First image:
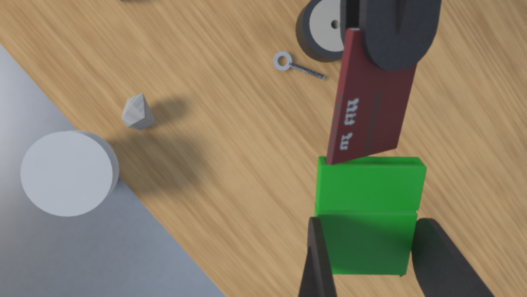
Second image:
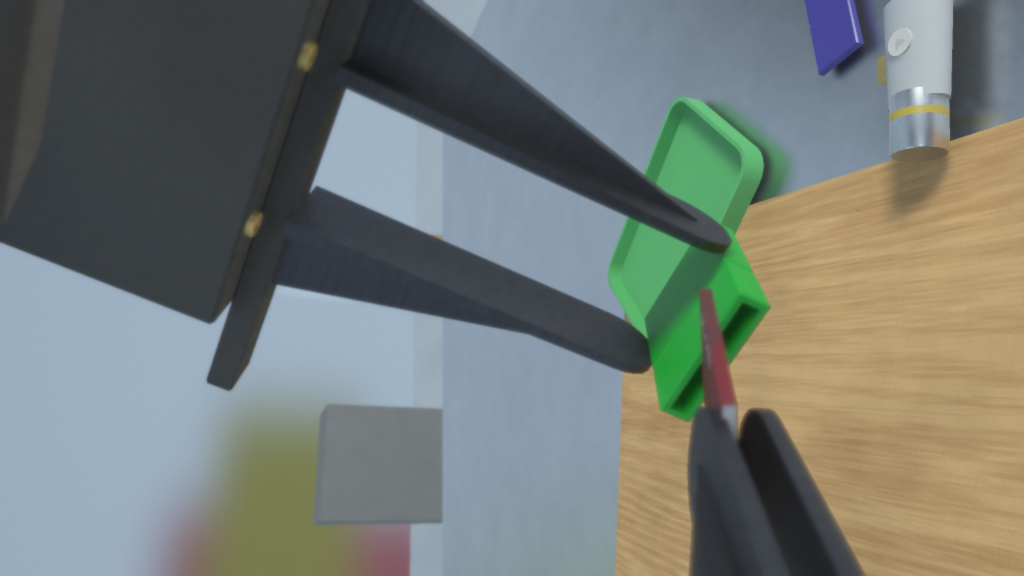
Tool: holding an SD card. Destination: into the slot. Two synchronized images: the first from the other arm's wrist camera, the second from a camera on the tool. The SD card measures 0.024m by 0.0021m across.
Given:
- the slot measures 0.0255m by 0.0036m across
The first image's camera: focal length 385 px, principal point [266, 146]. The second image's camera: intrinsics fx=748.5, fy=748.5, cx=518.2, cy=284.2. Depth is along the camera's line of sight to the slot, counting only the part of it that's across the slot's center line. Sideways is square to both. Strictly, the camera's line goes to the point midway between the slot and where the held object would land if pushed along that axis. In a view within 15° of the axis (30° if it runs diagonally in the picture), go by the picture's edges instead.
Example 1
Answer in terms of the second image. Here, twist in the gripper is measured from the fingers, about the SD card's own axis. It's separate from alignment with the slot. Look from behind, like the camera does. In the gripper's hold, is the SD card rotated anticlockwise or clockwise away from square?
It's rotated anticlockwise by 9 degrees.
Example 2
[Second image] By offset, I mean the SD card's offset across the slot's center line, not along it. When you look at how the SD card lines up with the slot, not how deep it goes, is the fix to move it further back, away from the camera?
Yes
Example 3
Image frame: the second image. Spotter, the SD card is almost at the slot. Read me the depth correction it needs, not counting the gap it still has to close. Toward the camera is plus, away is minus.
-5 mm
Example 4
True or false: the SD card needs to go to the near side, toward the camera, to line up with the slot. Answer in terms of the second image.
False
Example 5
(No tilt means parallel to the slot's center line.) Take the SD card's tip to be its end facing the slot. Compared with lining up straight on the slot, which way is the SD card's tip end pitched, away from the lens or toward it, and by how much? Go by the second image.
Toward the lens, 2°
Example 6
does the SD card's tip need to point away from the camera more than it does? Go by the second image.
yes
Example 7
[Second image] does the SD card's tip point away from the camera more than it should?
no
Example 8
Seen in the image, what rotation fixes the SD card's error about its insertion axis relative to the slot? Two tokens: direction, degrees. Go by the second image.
clockwise 33
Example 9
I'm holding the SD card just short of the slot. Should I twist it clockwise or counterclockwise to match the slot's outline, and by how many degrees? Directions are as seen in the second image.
Clockwise, 33 degrees.
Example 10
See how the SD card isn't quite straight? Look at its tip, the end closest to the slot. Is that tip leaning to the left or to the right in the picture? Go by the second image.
Right
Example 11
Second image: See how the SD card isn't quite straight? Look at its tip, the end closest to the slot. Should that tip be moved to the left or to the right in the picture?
Left
